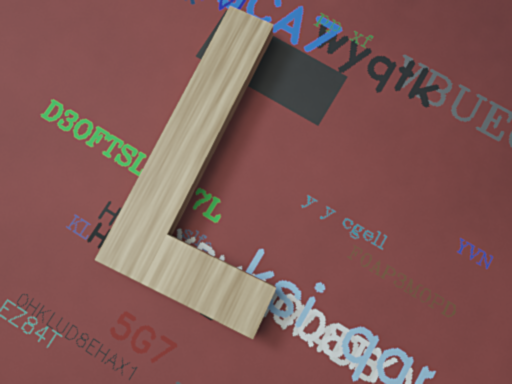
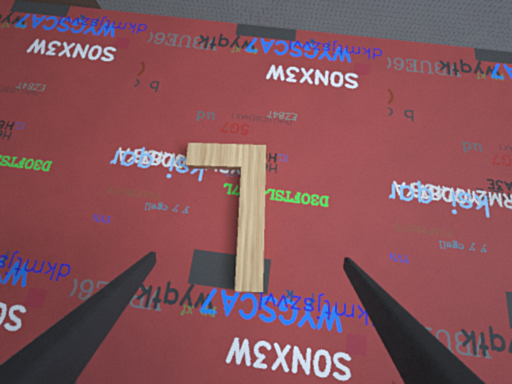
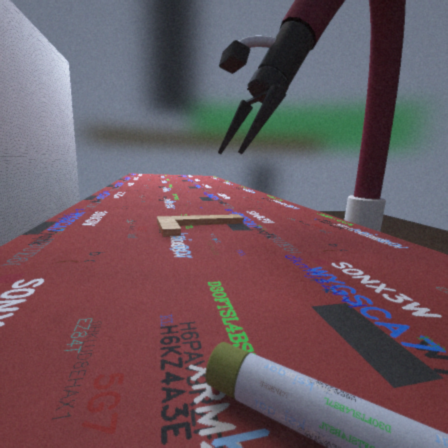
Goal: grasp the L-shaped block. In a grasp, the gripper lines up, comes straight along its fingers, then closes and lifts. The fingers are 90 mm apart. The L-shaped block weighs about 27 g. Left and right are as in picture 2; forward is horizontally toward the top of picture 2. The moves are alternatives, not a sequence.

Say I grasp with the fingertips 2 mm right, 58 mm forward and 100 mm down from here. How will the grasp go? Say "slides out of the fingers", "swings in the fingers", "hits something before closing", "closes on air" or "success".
success

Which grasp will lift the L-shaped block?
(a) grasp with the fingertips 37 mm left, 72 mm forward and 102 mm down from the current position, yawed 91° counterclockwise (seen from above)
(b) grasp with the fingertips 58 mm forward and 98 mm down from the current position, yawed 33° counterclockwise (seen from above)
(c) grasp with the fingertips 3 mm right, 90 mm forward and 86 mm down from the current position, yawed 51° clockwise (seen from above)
(a)

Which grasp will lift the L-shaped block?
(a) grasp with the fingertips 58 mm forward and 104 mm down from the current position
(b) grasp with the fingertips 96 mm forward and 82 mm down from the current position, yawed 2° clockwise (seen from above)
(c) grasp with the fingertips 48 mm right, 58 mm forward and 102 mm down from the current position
(a)

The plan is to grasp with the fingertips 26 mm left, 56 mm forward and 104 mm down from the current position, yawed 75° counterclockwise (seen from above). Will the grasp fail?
Yes.

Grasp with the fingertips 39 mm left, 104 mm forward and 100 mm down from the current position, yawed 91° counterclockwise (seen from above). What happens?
It's held firmly, and lifts cleanly.

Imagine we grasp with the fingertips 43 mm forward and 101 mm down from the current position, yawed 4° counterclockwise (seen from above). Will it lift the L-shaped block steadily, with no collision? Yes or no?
Yes

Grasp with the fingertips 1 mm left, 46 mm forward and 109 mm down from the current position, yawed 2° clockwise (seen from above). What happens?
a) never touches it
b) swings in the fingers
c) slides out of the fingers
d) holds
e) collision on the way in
e

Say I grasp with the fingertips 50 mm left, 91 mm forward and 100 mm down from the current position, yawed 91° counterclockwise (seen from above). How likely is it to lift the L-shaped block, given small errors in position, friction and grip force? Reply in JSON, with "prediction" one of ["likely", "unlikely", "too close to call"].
{"prediction": "too close to call"}
